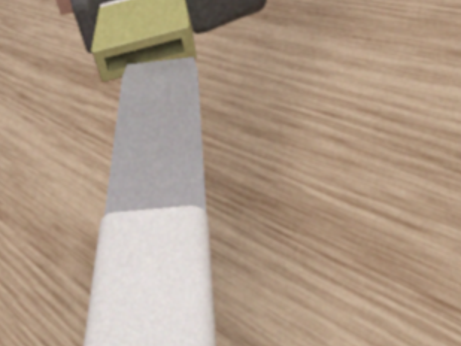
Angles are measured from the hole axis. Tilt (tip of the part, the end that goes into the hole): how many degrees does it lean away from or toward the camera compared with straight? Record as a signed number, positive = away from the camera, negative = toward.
-5°
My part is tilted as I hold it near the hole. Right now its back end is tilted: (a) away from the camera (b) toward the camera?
a
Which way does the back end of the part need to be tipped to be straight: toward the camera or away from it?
The back end needs to be tipped toward the camera.
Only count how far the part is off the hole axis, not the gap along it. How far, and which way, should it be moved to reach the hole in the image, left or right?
4.3 mm left
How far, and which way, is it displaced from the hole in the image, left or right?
4.3 mm right
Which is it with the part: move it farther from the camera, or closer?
Move it farther from the camera, 1.1 mm.
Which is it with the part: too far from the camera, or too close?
Too close to the camera, 1.1 mm.
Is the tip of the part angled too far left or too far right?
Too far right
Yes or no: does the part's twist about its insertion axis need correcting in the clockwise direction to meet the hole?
No
